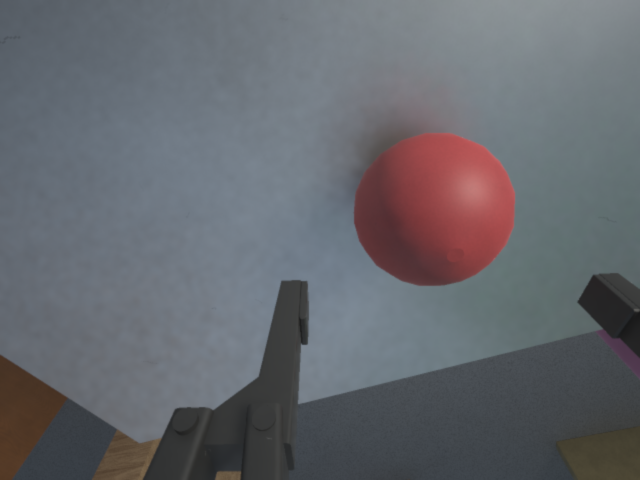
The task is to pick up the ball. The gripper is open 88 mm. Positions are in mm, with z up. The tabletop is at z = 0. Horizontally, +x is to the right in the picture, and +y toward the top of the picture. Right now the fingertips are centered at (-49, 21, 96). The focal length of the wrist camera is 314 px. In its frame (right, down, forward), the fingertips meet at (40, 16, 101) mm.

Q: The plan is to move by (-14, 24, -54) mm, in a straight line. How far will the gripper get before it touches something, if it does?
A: About 43 mm

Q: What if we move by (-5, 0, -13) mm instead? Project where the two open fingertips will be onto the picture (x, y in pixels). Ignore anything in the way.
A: (294, 268) and (542, 262)

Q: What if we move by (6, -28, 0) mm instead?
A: (325, 350) and (564, 345)

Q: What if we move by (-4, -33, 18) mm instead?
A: (296, 404) and (563, 399)

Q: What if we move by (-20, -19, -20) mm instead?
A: (261, 295) and (478, 290)
